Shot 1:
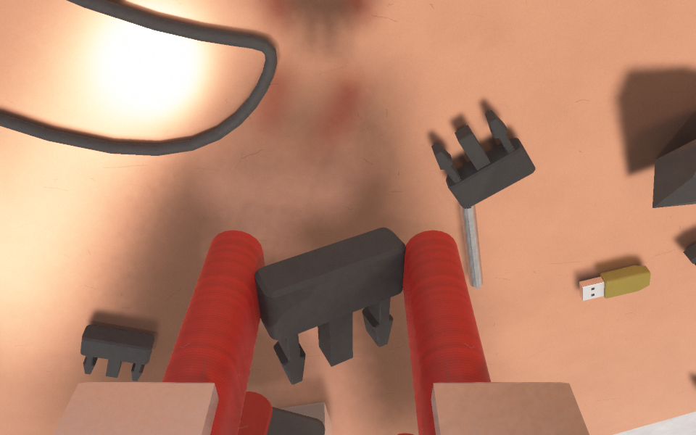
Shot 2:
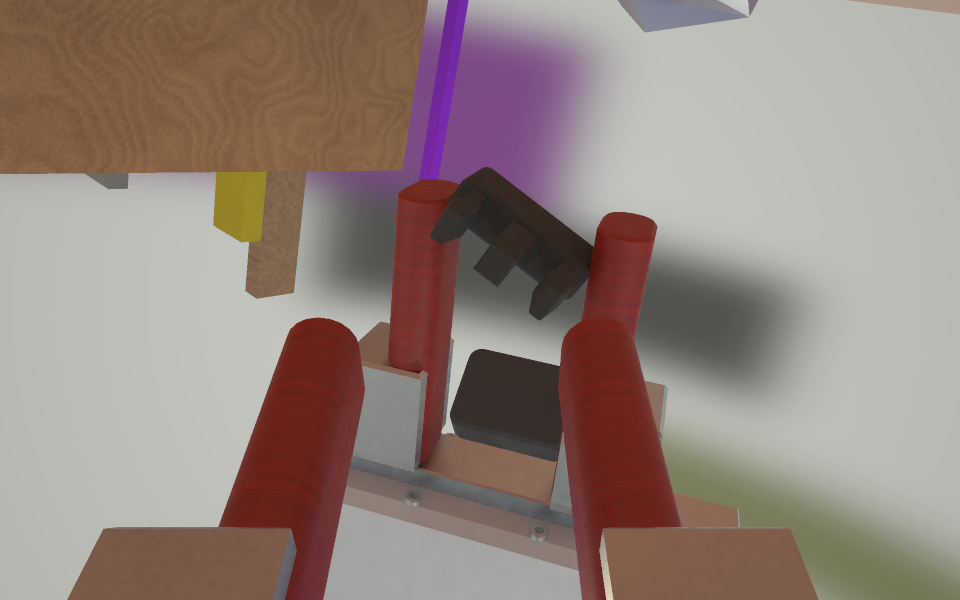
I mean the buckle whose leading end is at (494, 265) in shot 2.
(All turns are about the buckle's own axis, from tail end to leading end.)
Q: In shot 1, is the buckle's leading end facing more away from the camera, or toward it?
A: Away
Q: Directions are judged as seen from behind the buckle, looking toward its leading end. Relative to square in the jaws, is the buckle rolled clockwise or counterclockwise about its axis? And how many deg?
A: Counterclockwise, 28 deg
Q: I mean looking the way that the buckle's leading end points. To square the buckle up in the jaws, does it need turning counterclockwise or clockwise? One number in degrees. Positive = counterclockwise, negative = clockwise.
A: -28
